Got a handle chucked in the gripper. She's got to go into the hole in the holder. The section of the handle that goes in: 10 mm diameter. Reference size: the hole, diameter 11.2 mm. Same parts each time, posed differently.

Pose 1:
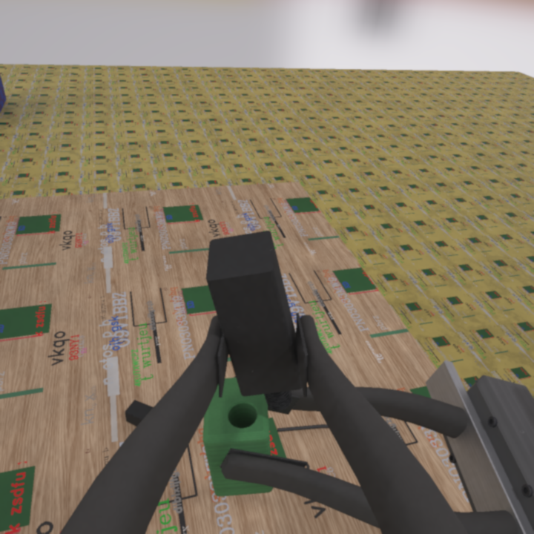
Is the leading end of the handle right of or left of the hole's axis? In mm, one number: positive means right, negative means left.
14.4

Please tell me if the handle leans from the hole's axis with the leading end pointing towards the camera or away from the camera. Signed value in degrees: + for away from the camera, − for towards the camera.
3.2

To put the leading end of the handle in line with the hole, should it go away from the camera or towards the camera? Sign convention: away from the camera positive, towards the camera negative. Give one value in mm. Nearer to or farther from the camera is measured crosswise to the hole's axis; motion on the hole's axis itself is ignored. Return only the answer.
-0.4

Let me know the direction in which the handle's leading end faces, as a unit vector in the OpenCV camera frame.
[0.17, 0.75, 0.64]

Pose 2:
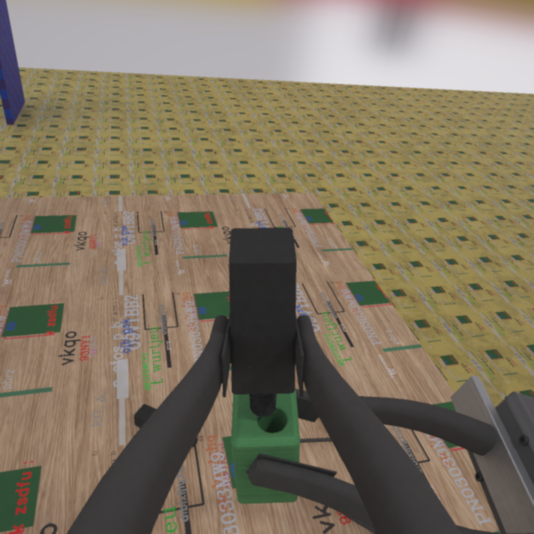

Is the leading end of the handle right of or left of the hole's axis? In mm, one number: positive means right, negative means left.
-3.3

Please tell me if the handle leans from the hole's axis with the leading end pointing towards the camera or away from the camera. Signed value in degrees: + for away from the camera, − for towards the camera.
0.2

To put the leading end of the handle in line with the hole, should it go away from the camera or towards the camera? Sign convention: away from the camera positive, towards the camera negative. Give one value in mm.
-2.8

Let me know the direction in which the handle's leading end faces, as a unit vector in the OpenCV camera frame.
[0.00, 0.81, 0.58]

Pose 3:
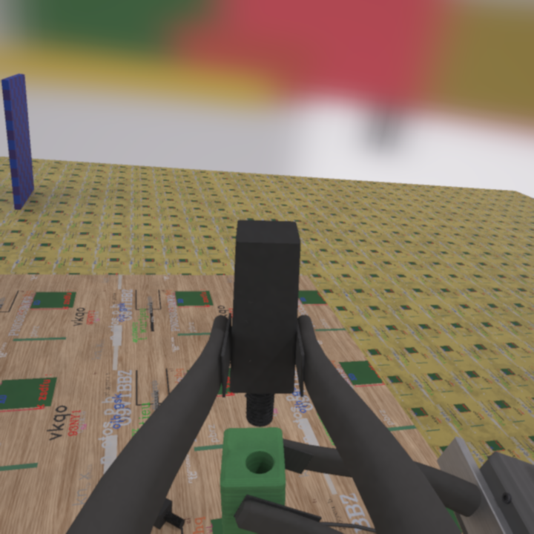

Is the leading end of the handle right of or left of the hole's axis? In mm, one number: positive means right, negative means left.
0.1

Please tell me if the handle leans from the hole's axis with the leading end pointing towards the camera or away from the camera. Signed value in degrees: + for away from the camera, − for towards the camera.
0.6

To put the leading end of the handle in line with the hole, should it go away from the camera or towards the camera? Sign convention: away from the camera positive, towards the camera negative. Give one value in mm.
4.2

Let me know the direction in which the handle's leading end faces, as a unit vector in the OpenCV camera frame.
[-0.04, 0.90, 0.43]

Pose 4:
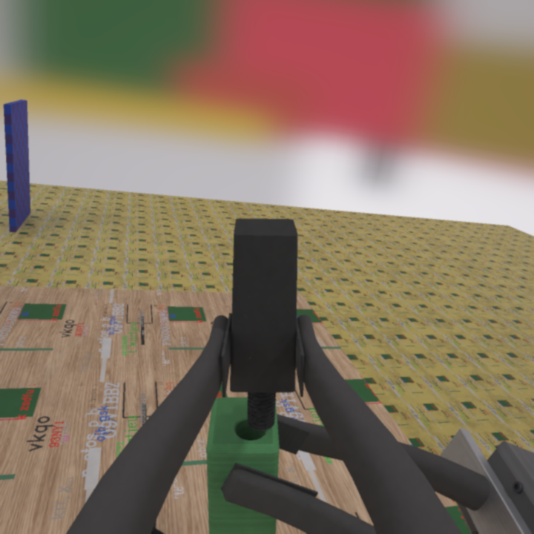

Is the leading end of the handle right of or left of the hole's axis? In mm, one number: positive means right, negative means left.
3.6

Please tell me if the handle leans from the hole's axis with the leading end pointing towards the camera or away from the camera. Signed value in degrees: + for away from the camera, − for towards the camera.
0.0

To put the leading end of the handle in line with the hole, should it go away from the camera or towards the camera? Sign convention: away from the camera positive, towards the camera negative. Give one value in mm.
0.1

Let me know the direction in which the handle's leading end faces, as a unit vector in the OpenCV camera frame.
[-0.02, 0.93, 0.36]

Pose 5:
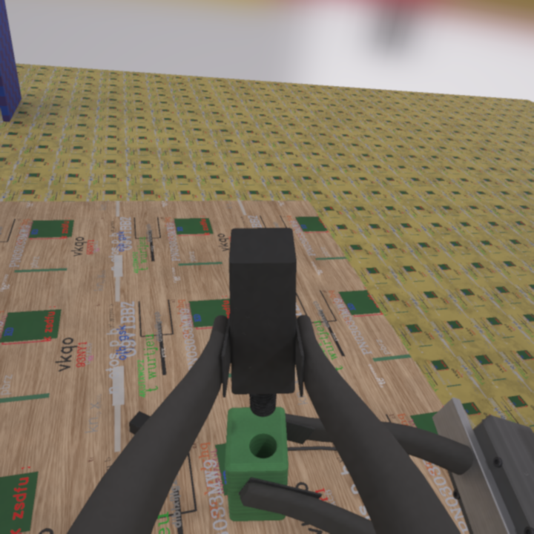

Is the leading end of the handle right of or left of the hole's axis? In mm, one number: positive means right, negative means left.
0.0

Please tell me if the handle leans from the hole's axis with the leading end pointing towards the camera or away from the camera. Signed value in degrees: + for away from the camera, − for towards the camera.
0.0

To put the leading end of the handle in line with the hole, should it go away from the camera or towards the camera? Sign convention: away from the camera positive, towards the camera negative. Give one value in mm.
0.0

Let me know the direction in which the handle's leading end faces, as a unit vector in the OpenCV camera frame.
[0.00, 0.81, 0.58]
